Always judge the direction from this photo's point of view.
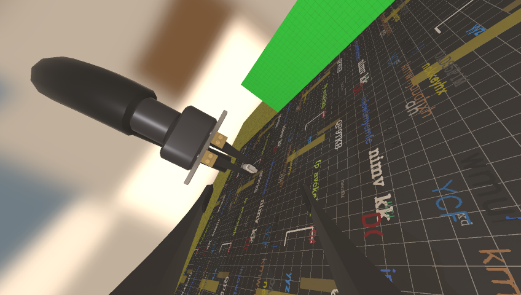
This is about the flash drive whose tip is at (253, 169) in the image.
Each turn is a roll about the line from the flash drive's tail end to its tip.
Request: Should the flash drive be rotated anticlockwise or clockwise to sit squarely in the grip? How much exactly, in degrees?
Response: Anticlockwise, 5°
